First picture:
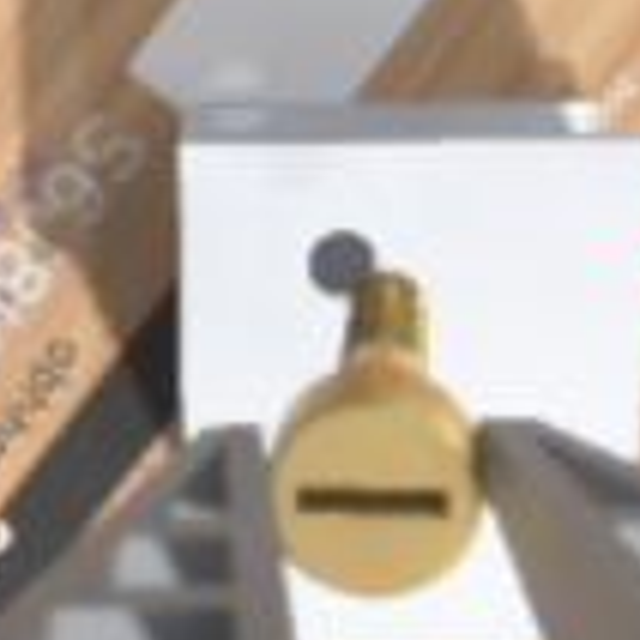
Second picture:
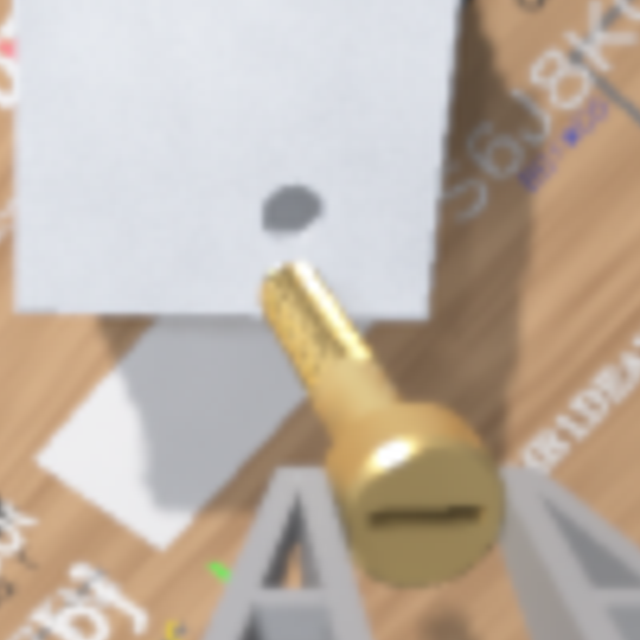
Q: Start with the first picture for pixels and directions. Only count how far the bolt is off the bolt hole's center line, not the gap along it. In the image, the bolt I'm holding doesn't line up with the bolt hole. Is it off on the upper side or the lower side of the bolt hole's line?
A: upper

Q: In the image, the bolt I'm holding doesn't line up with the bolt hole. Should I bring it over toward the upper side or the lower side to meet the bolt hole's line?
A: lower

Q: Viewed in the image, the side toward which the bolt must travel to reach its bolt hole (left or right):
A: Left

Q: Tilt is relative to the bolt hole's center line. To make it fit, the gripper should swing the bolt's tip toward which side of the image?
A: Left
